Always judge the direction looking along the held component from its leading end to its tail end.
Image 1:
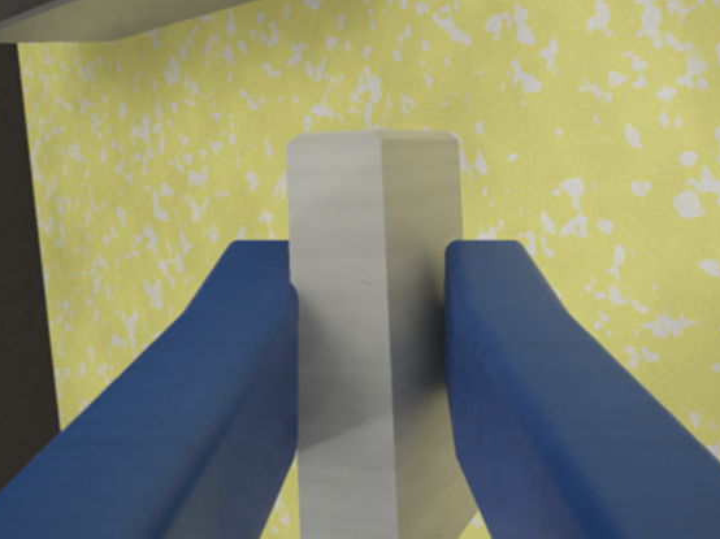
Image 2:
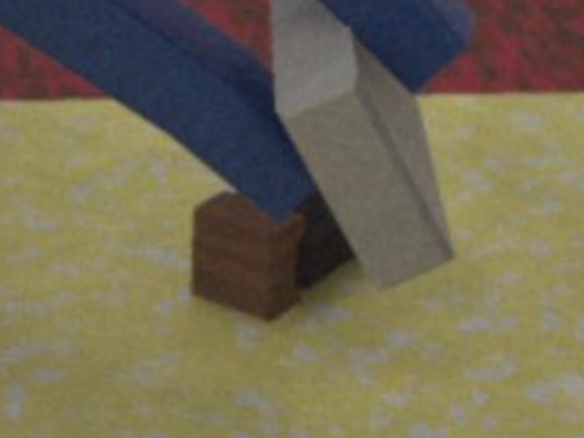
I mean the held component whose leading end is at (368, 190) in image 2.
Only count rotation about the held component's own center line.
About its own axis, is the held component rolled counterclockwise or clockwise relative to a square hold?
clockwise

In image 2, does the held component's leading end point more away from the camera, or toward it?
toward
